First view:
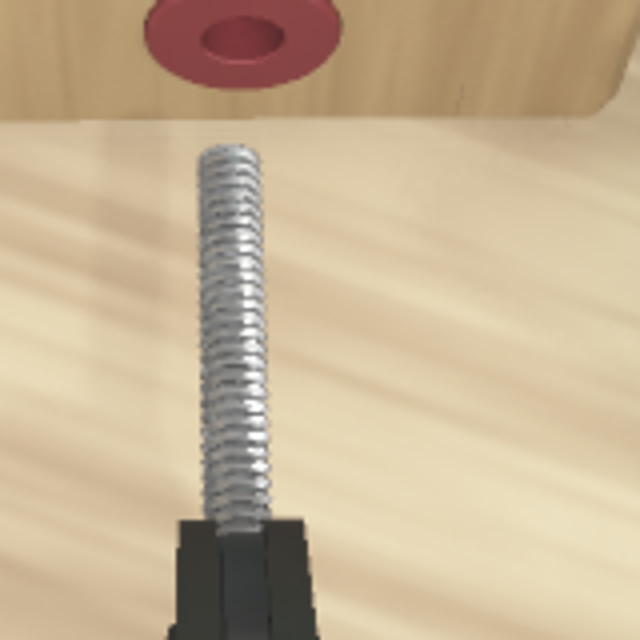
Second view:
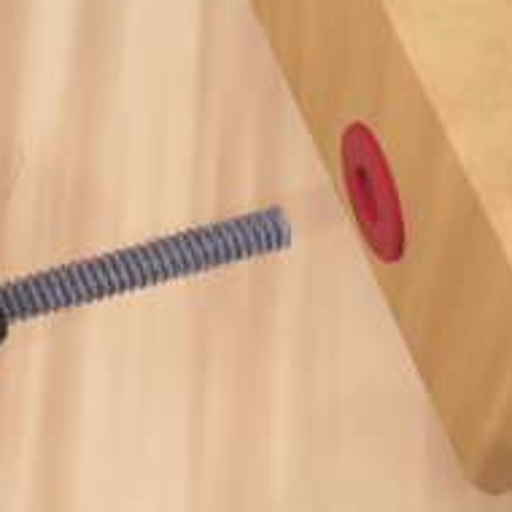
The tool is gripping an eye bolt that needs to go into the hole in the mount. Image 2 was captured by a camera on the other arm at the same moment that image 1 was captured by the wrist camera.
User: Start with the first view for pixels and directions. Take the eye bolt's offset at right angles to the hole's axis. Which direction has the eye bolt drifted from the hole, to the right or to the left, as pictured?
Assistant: It has drifted to the left.
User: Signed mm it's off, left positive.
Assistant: 1.3 mm
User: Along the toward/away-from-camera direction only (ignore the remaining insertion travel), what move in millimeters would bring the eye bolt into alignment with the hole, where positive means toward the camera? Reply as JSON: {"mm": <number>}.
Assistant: {"mm": 3.2}
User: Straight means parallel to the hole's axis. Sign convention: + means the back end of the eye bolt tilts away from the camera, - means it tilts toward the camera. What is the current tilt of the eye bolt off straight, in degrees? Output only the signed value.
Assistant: -3
